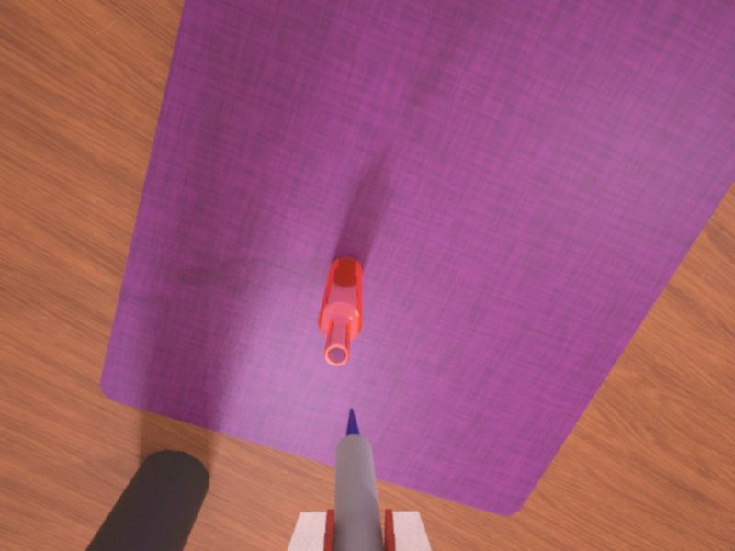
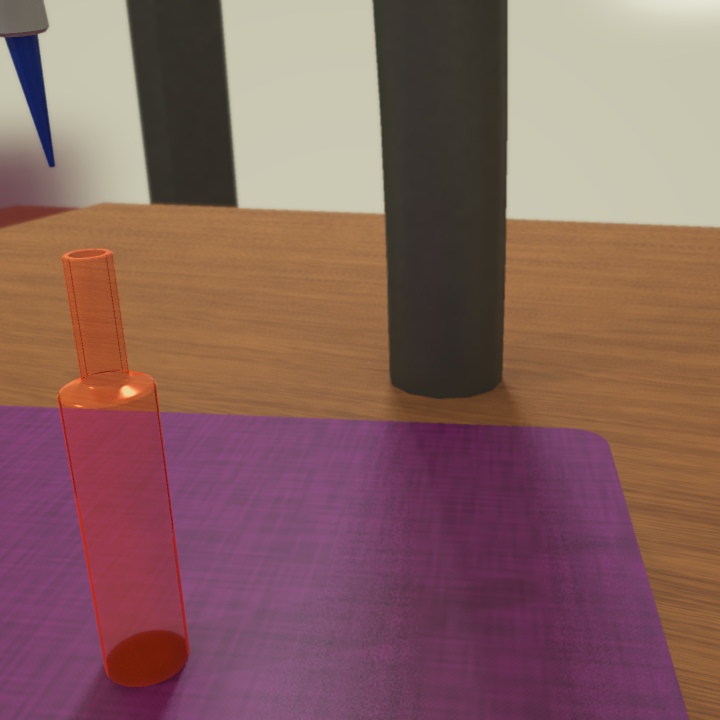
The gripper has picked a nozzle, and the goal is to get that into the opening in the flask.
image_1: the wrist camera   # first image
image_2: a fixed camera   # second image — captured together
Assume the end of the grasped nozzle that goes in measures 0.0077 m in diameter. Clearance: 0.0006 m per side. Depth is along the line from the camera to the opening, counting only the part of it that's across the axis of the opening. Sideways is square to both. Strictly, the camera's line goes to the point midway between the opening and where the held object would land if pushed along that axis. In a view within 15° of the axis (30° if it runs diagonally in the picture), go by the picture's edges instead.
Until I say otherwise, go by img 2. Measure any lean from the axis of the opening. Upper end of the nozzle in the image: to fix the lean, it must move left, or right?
right
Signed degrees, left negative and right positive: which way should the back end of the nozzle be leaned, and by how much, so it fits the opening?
+4.0°
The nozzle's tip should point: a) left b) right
a
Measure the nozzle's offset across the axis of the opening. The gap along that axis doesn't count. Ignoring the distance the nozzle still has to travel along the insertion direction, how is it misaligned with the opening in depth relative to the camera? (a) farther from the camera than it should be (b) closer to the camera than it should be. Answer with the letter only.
a
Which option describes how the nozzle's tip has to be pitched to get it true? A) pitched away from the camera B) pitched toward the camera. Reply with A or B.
B
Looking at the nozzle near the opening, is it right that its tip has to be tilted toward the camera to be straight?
Yes
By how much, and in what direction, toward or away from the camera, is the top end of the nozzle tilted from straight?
9.3° toward the camera
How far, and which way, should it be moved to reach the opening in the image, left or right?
5.0 mm right
